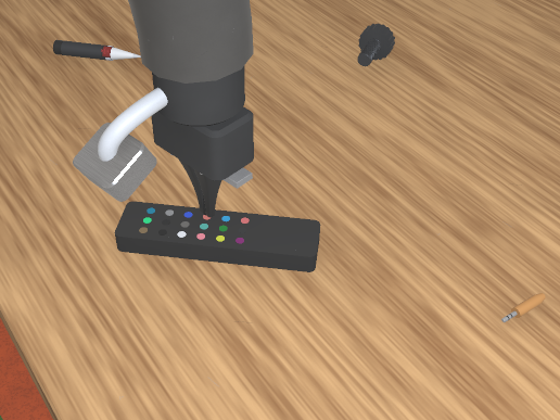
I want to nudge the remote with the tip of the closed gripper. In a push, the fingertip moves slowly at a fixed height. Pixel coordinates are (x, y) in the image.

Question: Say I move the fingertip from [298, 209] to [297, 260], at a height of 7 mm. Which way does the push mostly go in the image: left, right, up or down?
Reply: down

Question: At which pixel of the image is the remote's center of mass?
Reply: [218, 235]

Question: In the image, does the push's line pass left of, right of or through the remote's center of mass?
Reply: Right of it

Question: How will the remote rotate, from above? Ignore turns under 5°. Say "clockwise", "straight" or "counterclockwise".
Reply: clockwise
